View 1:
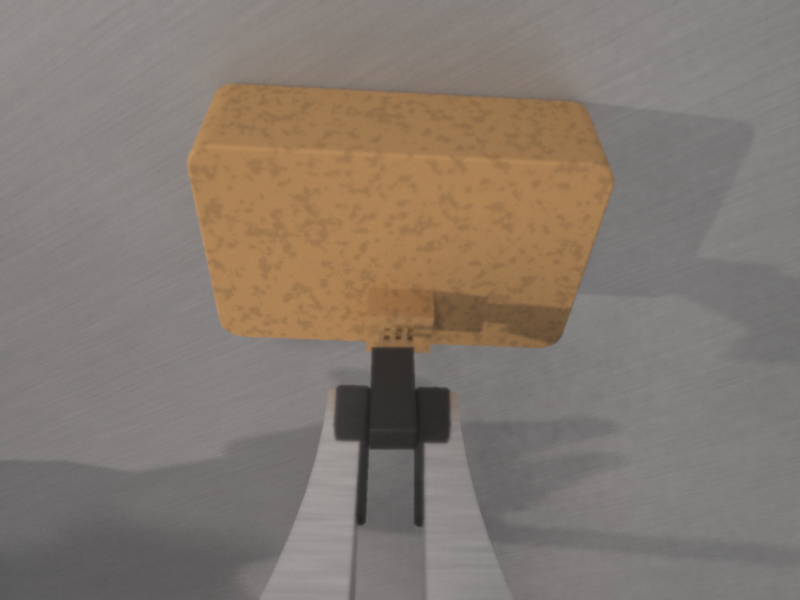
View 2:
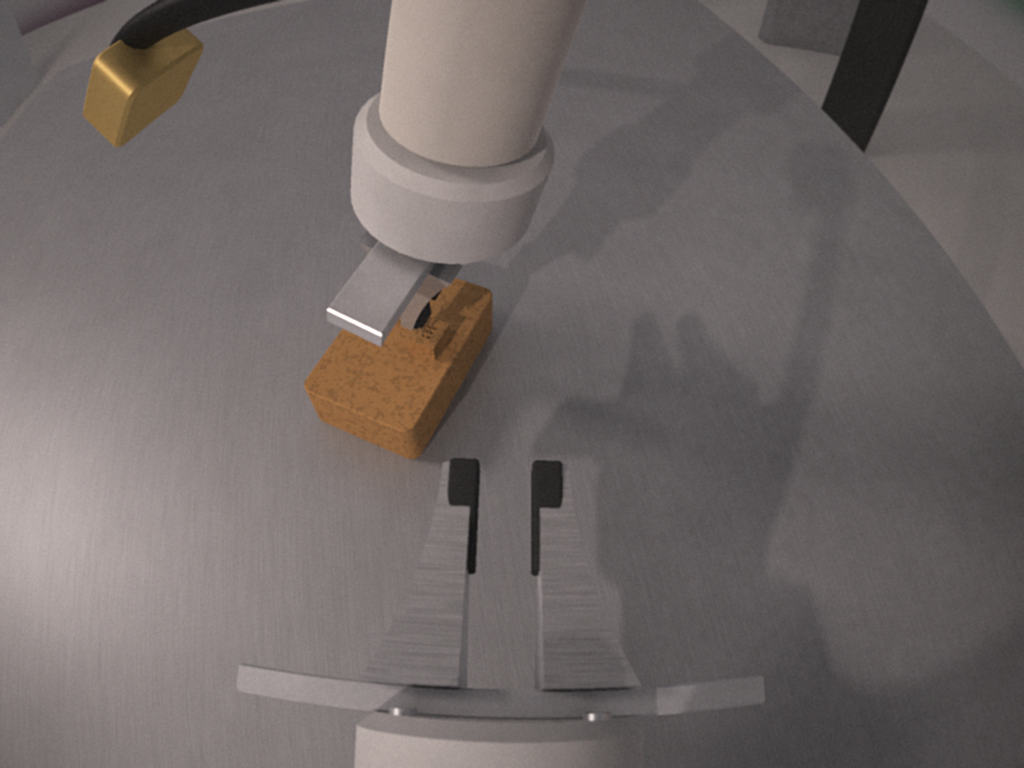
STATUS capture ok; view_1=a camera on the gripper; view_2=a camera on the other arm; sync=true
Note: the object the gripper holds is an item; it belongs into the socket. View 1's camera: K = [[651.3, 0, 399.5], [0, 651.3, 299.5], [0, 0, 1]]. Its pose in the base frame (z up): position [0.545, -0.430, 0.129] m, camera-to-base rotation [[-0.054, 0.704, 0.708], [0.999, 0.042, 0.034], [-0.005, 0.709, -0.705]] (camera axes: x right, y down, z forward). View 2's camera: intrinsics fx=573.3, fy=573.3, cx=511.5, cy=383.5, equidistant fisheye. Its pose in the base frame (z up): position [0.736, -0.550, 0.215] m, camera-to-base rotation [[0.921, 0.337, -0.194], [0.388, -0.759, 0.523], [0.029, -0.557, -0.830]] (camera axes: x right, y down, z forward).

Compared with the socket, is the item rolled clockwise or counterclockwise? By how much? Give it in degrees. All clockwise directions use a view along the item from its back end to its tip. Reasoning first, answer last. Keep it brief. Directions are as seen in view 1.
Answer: Across its tip, its midline runs from (378, 335) to (406, 335)
Matched to the socket, that would run from (378, 335) to (405, 335)
So it's rolled about 2° counterclockwise
So: 2° counterclockwise
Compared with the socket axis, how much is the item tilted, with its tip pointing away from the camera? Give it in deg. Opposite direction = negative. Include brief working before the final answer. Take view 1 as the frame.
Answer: If it were straight, the item would be seen about 48° from end-on
It's seen about 45° from end-on
Its back end leans 48 - 45 = 3° toward the camera, so its tip points away from the camera
So: 3
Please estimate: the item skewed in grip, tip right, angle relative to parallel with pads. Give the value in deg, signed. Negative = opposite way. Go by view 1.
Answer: -1
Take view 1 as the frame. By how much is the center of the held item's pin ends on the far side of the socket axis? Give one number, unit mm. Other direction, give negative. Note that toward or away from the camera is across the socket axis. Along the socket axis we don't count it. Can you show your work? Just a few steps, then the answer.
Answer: View 1: tip at (392, 335), socket at (399, 334)
View 2: tip at (422, 329), socket at (428, 331)
Let g be the gap along the axis, d the offset away from view 1's camera, and s the offset to the right in view 1
s ≈ -1.5 mm
In view 1 it looks 0.2 mm out along the axis: 0.75 g + 0.67 d = 0.2
In view 2 it looks 1.1 mm out along the axis: 0.64 g - 0.4 d + 0.66 s = 1.1
Solving: g = 2.0 mm, d = -2.0 mm
So: -2.0
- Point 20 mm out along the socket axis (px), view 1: (398, 409)
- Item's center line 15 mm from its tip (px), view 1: (392, 388)
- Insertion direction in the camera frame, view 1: [0.01, -0.71, 0.71]
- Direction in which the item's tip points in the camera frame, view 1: [-0.01, -0.67, 0.75]
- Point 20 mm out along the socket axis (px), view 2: (424, 298)
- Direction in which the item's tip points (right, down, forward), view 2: [0.02, 0.59, 0.81]
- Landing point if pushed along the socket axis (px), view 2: (423, 332)
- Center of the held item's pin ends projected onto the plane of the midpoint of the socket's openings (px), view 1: (392, 328)
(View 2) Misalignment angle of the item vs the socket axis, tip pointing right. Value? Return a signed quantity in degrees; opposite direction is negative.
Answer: 2
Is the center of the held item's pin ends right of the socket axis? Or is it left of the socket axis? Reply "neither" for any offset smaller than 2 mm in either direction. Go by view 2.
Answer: Left
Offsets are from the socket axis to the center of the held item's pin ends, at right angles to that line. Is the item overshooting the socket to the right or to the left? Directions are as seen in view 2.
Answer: left
